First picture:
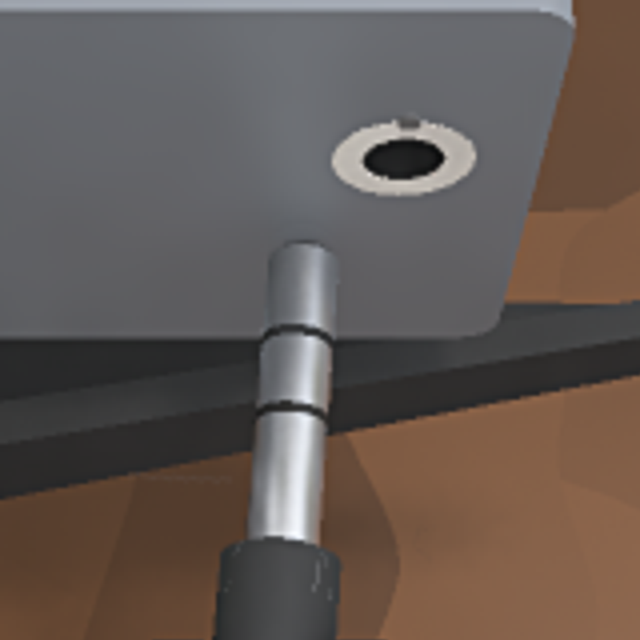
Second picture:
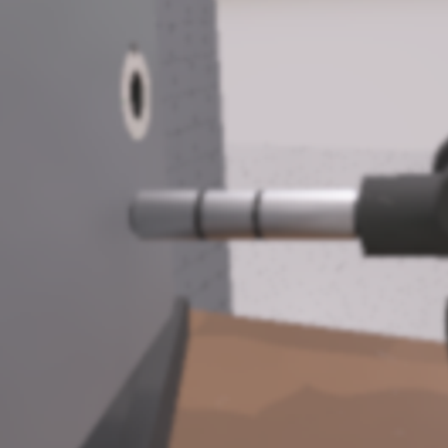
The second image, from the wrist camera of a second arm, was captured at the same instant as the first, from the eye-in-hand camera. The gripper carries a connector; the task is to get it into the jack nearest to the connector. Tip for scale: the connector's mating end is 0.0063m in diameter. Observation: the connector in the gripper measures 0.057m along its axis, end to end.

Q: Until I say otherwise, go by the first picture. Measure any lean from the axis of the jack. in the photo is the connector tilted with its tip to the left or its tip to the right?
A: right
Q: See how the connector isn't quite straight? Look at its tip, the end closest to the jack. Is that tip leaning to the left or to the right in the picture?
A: Right
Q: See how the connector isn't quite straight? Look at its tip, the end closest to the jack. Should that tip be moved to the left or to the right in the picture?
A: Left
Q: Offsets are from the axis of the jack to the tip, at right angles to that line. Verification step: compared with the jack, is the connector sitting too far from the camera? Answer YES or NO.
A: YES
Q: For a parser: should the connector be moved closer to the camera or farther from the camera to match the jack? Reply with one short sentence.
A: It should be moved closer to the camera.
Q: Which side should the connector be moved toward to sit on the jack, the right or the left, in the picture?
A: right
